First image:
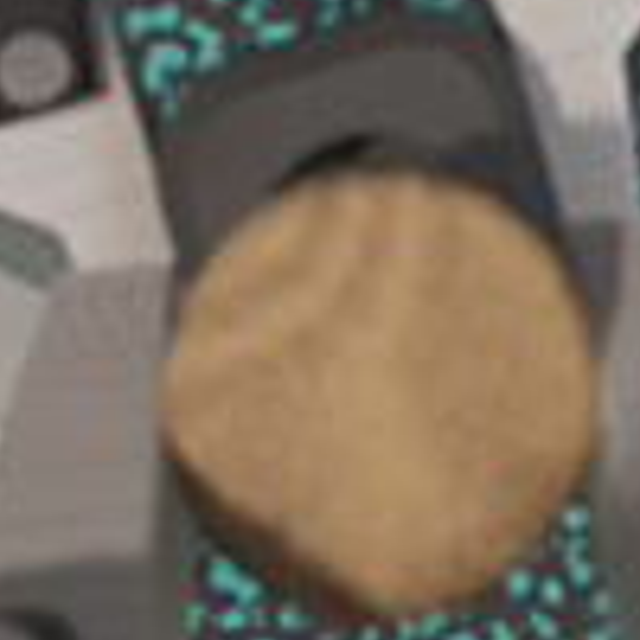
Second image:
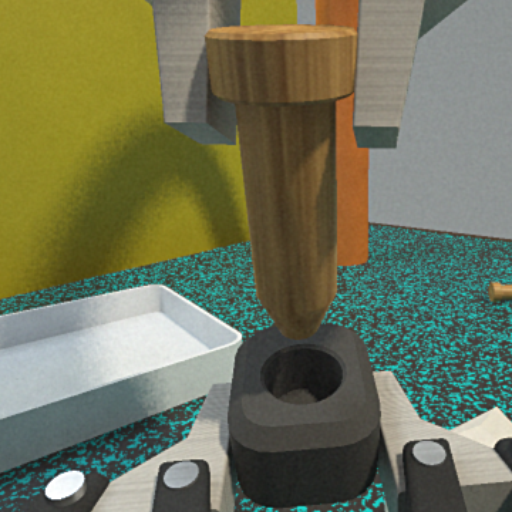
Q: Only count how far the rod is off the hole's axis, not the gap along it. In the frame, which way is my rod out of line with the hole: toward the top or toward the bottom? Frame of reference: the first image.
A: top
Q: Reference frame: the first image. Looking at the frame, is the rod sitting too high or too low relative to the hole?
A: Too high
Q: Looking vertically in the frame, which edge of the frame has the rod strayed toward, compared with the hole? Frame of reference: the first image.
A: The top edge
